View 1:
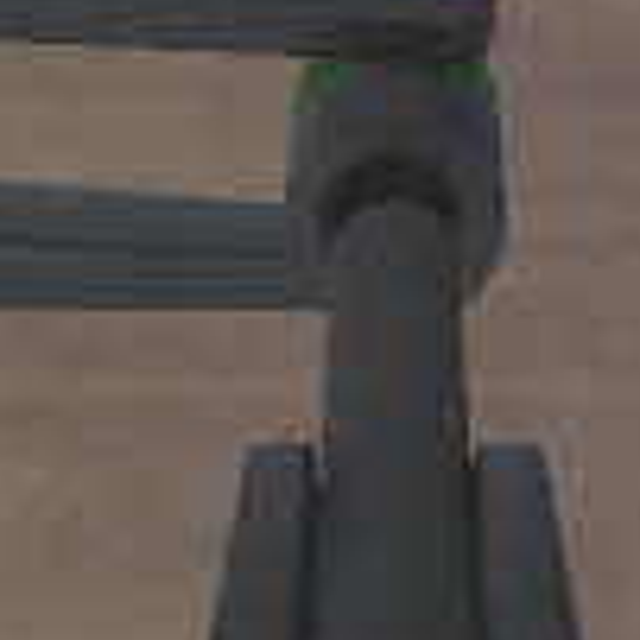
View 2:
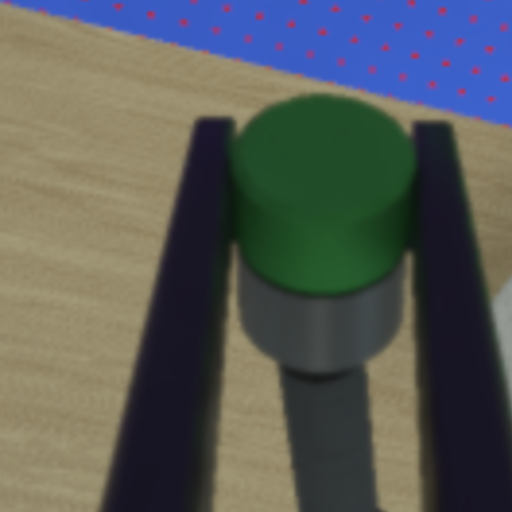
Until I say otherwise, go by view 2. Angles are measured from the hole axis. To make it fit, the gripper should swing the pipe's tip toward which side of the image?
Right

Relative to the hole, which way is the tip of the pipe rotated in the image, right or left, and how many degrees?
Left, 5 degrees

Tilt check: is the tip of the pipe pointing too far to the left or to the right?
left
